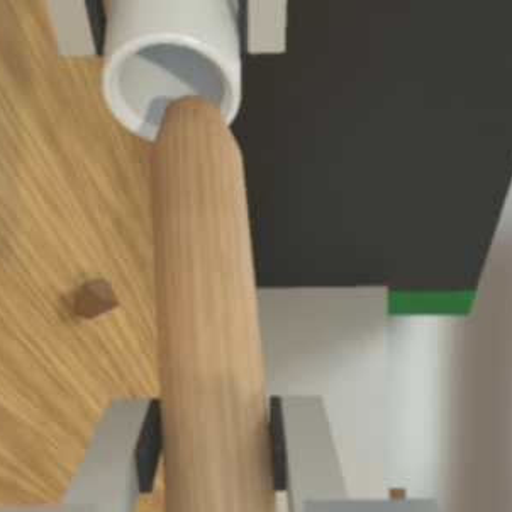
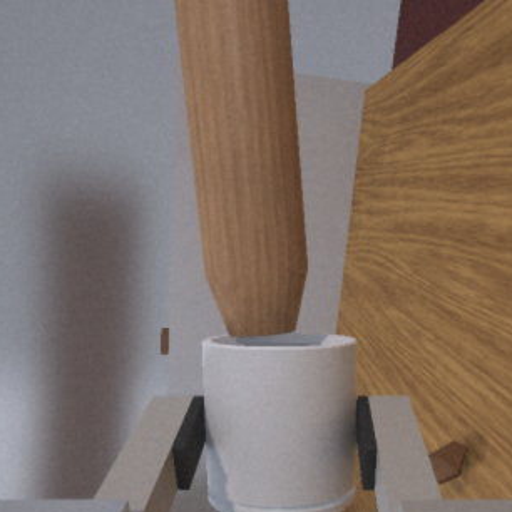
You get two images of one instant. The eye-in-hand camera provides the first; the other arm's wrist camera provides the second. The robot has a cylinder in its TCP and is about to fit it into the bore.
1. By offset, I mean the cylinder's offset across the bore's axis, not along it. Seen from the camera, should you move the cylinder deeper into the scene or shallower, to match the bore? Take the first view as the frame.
Shallower
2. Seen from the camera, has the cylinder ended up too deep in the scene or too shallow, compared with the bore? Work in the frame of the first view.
Too deep
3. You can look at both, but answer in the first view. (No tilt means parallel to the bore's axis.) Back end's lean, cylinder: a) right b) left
a
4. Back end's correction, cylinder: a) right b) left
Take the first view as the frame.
b
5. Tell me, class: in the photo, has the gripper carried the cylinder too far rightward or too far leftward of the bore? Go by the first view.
It has carried it too far rightward.
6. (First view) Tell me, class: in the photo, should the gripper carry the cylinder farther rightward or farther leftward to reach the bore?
It should carry it farther leftward.
